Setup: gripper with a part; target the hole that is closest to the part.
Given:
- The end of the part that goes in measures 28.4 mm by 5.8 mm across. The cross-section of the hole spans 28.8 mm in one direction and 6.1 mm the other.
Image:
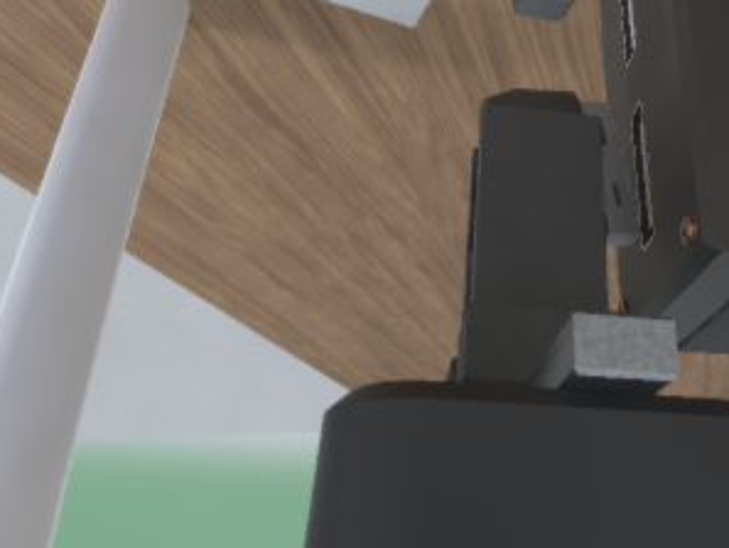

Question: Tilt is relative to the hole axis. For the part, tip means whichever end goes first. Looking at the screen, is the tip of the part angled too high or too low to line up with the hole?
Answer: Too high
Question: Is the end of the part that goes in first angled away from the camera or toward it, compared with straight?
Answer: away
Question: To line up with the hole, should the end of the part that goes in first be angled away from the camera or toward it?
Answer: toward
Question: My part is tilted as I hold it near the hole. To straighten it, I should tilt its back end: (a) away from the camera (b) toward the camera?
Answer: a
